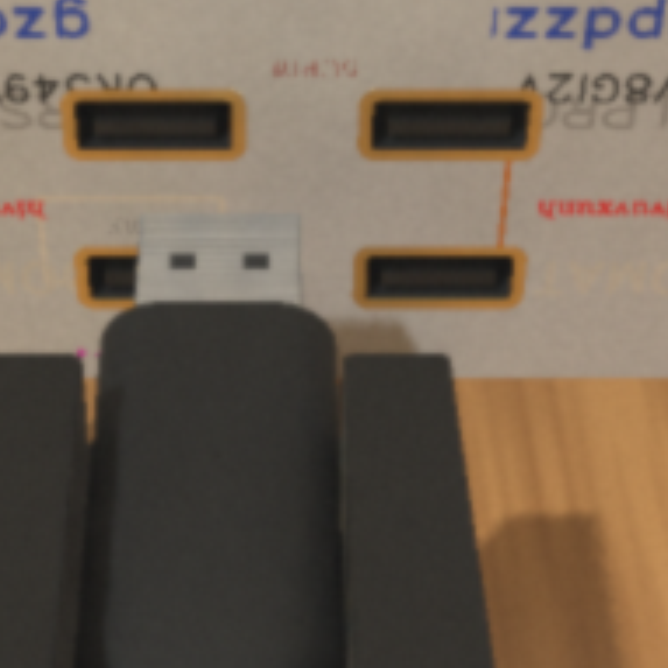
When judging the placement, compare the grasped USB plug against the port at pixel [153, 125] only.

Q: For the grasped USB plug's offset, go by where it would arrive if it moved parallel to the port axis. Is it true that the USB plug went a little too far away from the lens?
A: Yes
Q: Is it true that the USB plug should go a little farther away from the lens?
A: No
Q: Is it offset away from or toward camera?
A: Away
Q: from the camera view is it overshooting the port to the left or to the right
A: to the right
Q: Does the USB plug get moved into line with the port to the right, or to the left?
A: left
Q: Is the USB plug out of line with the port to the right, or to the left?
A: right
